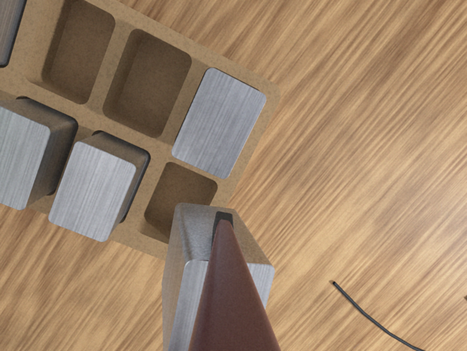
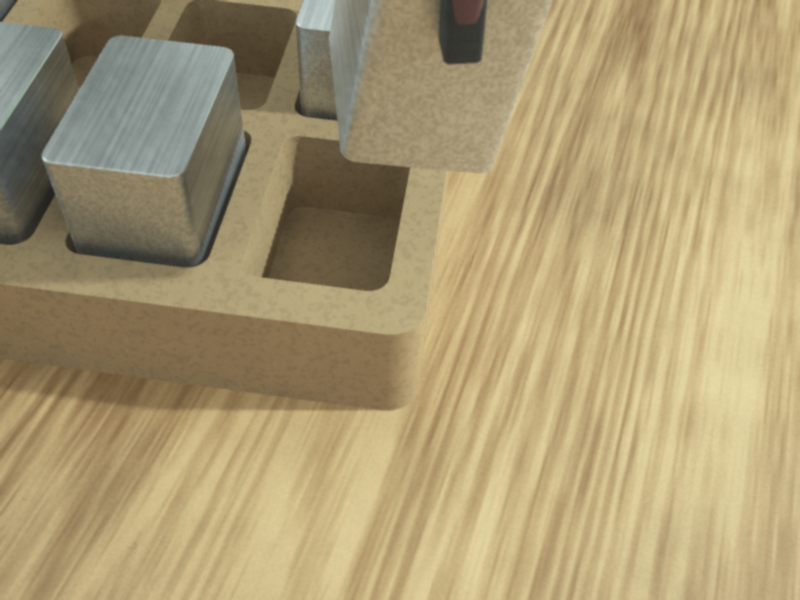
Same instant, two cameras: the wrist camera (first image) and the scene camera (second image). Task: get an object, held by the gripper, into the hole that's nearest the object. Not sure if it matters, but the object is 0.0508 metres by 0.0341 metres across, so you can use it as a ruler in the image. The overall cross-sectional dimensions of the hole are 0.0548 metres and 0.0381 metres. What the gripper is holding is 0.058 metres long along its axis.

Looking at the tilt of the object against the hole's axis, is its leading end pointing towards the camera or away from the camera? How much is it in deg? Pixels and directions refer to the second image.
Towards, 4°

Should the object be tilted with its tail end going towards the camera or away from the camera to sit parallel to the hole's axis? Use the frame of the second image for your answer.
Towards

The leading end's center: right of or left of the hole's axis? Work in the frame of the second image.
Right

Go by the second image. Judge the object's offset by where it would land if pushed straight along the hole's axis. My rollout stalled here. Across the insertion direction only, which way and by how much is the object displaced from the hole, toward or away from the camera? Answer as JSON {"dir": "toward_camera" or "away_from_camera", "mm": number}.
{"dir": "toward_camera", "mm": 3.4}

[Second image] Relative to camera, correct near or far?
Far

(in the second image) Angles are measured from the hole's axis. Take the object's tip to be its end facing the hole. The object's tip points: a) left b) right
a

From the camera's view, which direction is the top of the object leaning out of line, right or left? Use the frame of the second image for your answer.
Right

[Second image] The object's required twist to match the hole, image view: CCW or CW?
CW

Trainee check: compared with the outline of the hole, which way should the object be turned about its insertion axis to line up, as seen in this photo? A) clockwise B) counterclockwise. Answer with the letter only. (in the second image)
A

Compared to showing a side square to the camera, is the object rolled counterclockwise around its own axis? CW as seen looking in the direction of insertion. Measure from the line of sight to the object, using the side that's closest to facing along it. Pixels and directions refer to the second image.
Yes

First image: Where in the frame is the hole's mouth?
[176, 207]

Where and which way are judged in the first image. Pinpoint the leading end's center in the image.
[199, 248]

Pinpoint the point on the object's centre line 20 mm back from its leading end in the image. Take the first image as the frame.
[204, 268]

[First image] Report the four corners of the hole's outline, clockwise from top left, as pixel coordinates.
[166, 159], [220, 183], [186, 251], [134, 231]

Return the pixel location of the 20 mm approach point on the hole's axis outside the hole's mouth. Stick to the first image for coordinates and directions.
[172, 220]

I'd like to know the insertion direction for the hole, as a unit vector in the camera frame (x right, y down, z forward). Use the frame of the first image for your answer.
[-0.05, -0.27, 0.96]

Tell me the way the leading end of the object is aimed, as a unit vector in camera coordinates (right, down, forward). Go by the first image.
[-0.23, -0.25, 0.94]

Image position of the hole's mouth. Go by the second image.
[331, 207]

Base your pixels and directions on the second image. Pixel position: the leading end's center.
[406, 99]

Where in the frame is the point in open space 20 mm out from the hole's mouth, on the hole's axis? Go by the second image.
[329, 151]

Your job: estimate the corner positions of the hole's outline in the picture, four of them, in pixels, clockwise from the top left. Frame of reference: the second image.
[284, 134], [413, 149], [386, 293], [237, 274]

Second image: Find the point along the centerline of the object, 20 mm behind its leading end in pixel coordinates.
[425, 23]

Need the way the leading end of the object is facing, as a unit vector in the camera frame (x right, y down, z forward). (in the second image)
[-0.20, 0.67, 0.72]

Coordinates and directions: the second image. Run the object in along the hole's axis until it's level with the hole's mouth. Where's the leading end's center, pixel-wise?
[399, 217]

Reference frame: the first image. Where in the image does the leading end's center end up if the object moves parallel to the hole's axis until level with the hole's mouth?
[202, 219]

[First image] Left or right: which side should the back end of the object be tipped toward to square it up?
Left
